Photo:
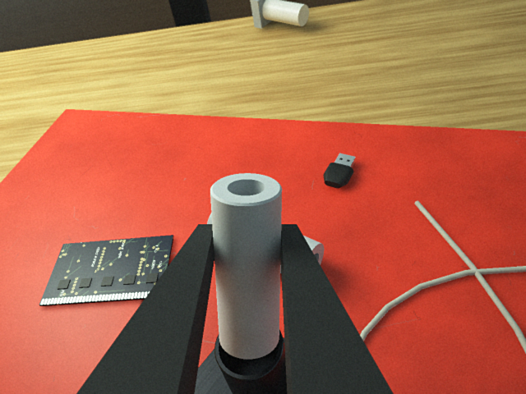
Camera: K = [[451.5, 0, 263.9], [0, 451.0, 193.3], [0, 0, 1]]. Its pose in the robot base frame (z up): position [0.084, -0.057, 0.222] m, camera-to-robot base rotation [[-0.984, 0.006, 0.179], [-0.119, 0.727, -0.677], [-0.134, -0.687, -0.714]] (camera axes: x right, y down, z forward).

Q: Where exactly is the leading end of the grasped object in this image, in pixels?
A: (249, 335)

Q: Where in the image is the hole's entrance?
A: (248, 345)

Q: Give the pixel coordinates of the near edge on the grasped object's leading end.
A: (259, 357)

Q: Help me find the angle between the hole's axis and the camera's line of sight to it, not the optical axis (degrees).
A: 27

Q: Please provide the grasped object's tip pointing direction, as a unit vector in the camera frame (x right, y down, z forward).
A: [0.00, 0.89, 0.45]

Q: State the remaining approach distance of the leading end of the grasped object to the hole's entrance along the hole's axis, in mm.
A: 8.3 mm

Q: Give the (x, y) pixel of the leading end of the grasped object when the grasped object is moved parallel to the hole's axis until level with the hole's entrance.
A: (252, 344)

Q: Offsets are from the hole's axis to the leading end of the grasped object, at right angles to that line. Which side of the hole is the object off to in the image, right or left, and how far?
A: Right, 1.5 mm

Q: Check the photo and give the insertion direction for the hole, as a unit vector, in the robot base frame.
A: [0.00, 0.00, -1.00]

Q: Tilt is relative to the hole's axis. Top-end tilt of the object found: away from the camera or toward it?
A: The top end is tilted 16° away from the camera.

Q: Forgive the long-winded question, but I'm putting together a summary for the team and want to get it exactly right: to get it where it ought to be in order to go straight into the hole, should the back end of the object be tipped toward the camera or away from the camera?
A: Toward

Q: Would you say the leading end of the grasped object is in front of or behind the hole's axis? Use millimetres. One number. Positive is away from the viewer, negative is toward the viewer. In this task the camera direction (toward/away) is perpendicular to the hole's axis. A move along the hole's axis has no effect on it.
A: -0.6

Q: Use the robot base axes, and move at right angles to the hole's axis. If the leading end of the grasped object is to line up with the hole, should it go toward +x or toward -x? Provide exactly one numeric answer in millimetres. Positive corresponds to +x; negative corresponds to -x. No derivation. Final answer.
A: 1.6

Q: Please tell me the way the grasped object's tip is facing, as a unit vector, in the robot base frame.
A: [0.09, 0.34, -0.94]

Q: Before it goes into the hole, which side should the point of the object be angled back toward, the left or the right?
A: It should be angled back toward the right.

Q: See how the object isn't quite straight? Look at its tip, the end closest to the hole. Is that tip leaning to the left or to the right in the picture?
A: Left

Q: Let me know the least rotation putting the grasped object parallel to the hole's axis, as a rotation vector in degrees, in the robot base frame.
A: [-20, 5, 0]
